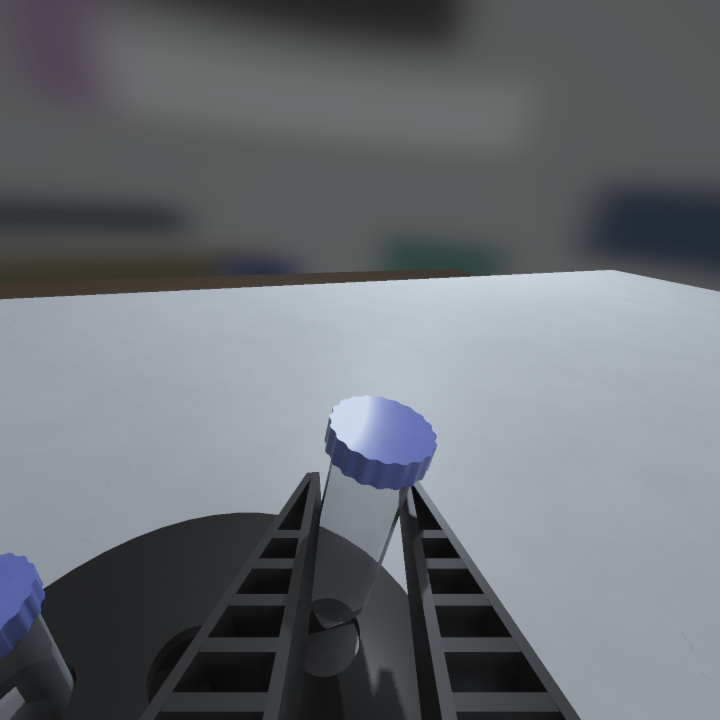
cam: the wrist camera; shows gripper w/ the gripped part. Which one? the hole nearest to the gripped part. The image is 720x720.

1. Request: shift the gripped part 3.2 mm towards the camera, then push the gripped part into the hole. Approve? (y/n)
No. Swing the gripped part's top 7 deg left, pivoting on its tip. Then make that move, and slide it straight in.
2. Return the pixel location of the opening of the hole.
x=325, y=634
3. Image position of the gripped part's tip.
x=327, y=619
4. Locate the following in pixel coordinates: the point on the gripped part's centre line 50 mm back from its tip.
x=353, y=530
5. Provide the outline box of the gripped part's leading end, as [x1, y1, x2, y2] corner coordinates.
[319, 611, 334, 628]
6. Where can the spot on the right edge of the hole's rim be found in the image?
x=360, y=635
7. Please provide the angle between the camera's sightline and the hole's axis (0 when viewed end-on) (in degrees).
27 deg
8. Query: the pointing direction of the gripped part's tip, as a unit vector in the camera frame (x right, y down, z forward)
[-0.21, 0.88, 0.42]
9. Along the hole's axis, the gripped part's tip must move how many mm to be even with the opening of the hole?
3.3 mm
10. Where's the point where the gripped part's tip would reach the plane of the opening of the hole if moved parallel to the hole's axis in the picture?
x=326, y=624
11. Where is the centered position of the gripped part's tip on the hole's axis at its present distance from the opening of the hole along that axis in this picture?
x=326, y=628
